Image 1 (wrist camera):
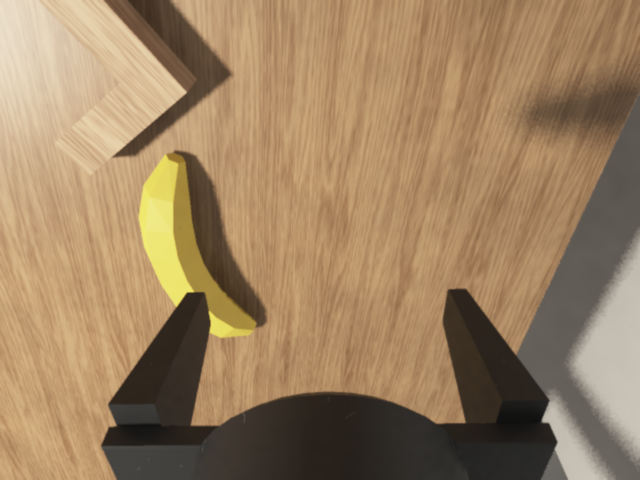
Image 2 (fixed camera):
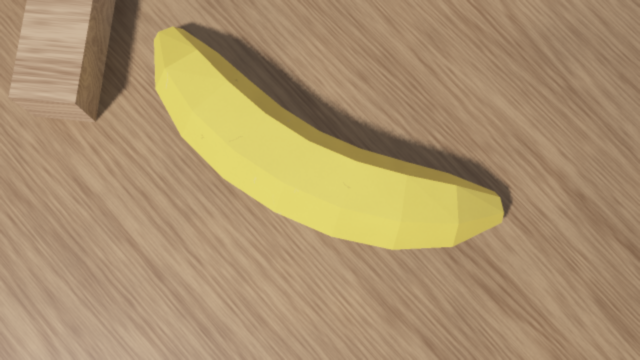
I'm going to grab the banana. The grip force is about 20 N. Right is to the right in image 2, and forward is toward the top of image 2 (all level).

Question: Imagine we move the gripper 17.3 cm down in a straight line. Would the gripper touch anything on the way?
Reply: Yes
